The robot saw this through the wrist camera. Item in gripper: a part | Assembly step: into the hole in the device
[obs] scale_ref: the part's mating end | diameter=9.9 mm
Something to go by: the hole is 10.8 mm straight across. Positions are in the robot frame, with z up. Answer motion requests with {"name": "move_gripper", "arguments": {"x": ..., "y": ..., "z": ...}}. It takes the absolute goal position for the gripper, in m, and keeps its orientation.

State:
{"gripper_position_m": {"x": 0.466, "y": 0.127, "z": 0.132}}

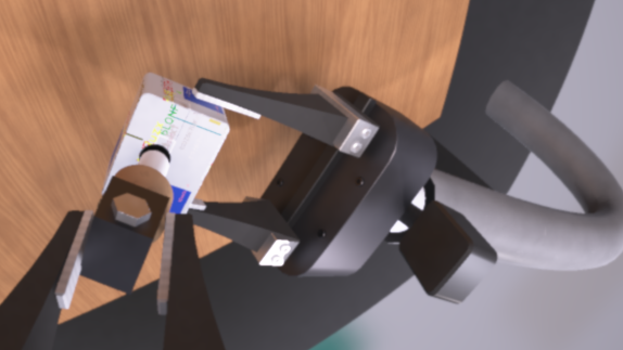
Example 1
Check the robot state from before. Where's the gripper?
{"x": 0.466, "y": 0.127, "z": 0.132}
